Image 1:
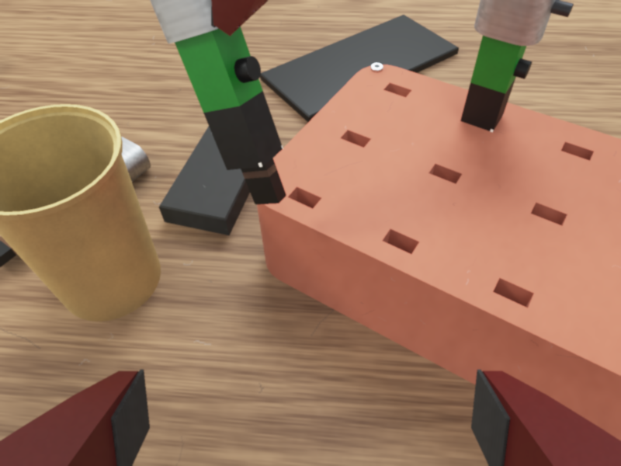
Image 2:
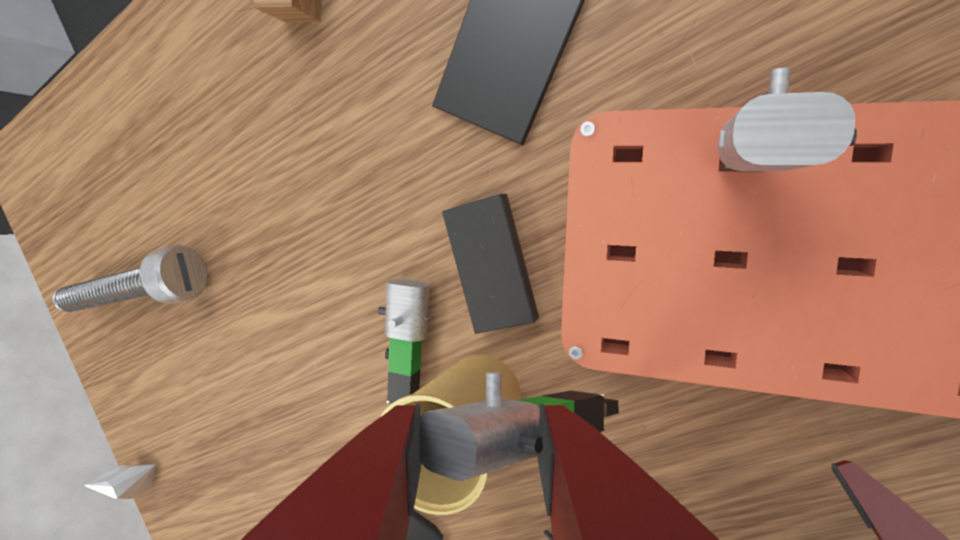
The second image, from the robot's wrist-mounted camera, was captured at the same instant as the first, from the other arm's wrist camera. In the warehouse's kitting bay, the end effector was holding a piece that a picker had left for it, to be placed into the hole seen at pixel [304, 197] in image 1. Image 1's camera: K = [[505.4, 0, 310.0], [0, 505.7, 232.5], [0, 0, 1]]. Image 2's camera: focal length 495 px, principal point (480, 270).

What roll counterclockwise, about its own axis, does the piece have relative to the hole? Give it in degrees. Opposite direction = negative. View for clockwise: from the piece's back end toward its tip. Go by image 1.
8

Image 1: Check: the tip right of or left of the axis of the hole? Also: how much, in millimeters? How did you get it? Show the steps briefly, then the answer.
Tip at (270, 200), hole at (304, 197)
Gap along the axis ≈ 13.1 mm
Pushed straight in, it lands at (274, 230)
Its miss has a component of 32.7 px left
Scale that way ≈ 3.32 px/mm
Offset = 32.7 / 3.32 = 9.8 mm
Final answer: left, 9.8 mm

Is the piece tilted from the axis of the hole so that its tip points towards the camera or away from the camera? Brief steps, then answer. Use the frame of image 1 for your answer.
If it were straight, the piece would be seen about 43° from end-on
It's seen about 68° from end-on
Its back end leans 68 - 43 = 25° away from the camera, so its tip points towards the camera
Final answer: towards

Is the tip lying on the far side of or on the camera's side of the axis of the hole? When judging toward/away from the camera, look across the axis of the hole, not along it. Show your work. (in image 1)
Image 1: tip at (270, 200), hole at (304, 197)
Image 2: tip at (607, 404), hole at (614, 346)
Let g be the gap along the axis, d the offset away from image 1's camera, and s the offset to the right in image 1
s ≈ -9.9 mm
In image 1 it looks -0.4 mm out along the axis: 0.68 g + 0.73 d + 0.03 s = -0.4
In image 2 it looks 18.7 mm out along the axis: 0.29 g - 0.65 d - 0.7 s = 18.7
Solving: g = 13.0 mm, d = -12.3 mm
Final answer: camera's side

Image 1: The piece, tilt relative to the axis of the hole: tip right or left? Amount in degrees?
right, 14 degrees

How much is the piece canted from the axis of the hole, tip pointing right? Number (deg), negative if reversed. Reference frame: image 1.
14
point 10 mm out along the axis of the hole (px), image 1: (303, 174)
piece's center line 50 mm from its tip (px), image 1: (198, 10)
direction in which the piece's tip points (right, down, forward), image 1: [0.30, 0.84, 0.45]
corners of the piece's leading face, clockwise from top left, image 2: (596, 397), (618, 400), (618, 413), (597, 409)
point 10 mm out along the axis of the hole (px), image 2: (612, 355)
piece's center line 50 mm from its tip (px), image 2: (505, 429)
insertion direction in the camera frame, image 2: [0.33, -0.14, 0.93]
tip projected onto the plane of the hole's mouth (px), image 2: (610, 390)
